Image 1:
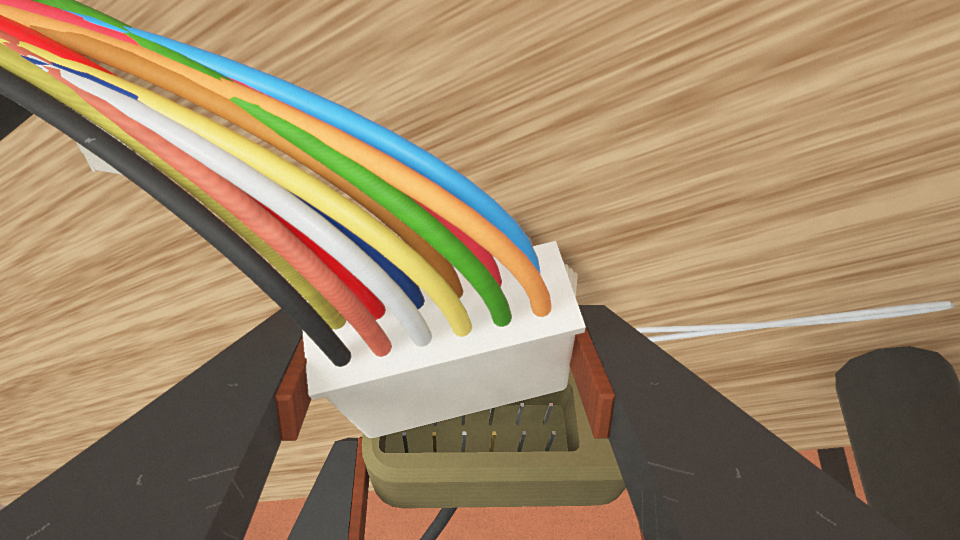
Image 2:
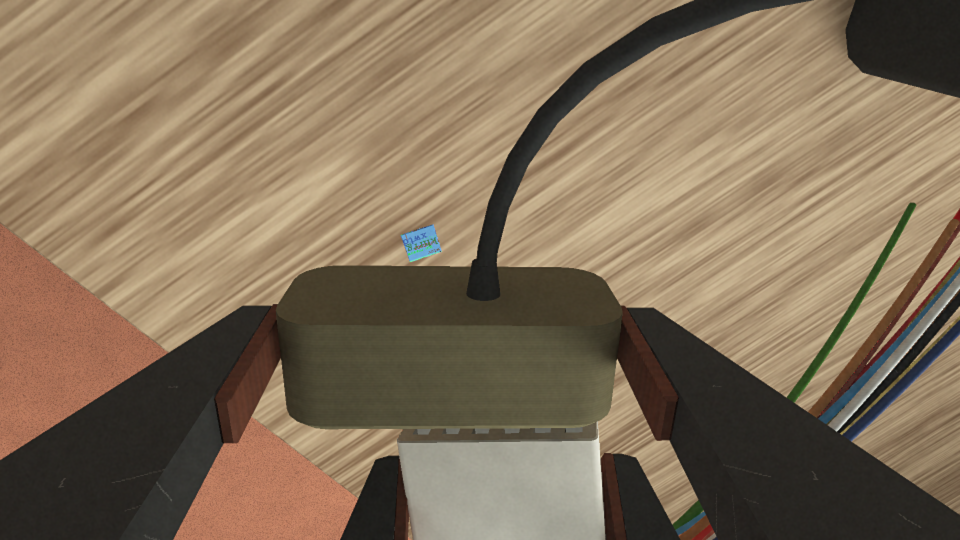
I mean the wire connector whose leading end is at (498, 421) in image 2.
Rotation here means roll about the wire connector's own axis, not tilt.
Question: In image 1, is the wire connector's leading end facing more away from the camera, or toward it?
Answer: away
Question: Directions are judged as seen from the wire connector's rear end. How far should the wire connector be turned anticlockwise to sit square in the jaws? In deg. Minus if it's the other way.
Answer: -12
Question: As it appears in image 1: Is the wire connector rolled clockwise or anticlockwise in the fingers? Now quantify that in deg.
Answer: 12° anticlockwise
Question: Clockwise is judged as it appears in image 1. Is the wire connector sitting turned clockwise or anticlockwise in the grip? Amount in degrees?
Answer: 12° anticlockwise
